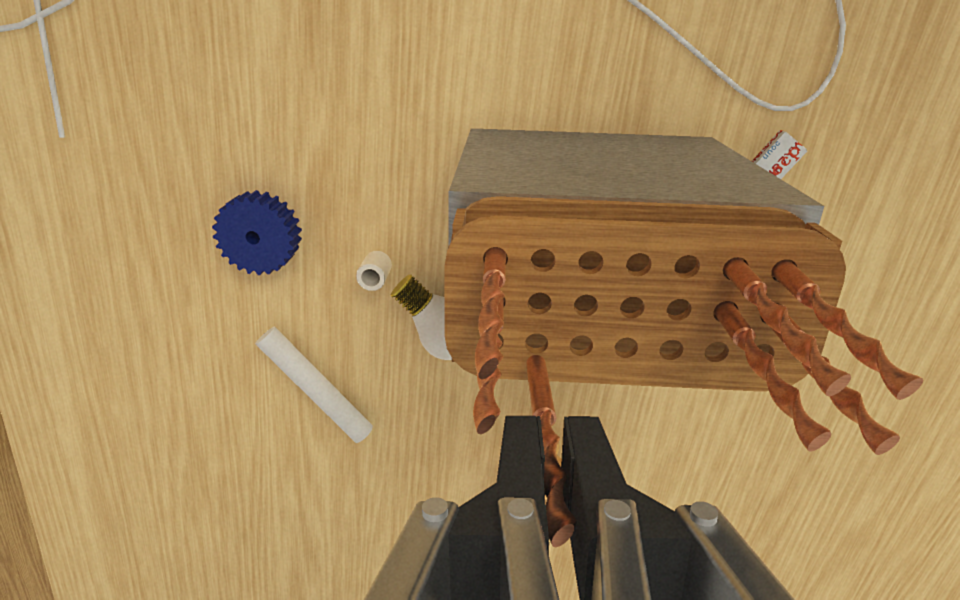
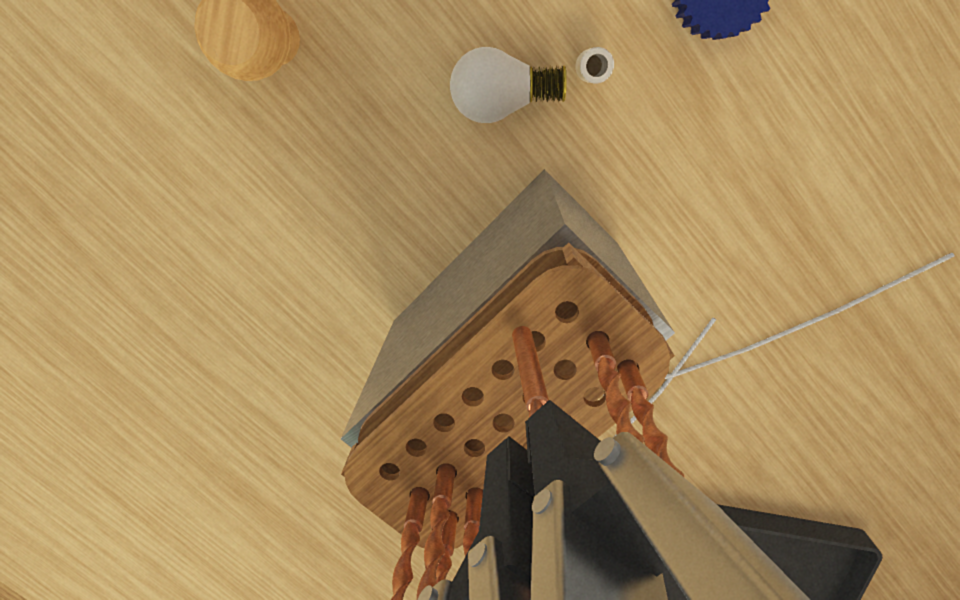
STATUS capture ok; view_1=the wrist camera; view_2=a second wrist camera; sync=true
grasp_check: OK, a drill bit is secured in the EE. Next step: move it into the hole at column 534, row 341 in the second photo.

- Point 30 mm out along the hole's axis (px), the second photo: (538, 387)
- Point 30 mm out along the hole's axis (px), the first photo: (540, 397)
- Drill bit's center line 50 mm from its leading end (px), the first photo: (548, 444)
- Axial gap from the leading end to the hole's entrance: 3 mm
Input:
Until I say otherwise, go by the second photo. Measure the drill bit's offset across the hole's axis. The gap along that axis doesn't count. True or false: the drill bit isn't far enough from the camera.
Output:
True
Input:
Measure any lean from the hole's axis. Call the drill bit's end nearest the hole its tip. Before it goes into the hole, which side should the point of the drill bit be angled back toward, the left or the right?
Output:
It should be angled back toward the right.
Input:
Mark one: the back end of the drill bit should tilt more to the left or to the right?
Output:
left
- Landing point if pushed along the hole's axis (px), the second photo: (521, 330)
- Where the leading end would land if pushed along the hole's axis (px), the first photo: (535, 358)
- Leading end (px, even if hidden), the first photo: (535, 363)
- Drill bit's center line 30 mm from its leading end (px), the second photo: (534, 389)
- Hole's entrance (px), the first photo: (536, 343)
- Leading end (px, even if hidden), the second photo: (521, 333)
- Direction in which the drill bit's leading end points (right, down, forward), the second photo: [-0.05, -0.46, 0.89]
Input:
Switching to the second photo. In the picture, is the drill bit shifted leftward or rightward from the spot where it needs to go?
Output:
It's shifted leftward.
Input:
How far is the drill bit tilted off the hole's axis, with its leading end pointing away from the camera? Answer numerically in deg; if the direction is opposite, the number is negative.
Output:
-7
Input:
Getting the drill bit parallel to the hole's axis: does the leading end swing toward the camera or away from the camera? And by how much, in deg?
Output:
Away, 7°
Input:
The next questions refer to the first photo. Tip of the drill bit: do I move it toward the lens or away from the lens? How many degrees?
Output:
Toward the lens, 8°
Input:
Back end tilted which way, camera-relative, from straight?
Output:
Toward the camera.
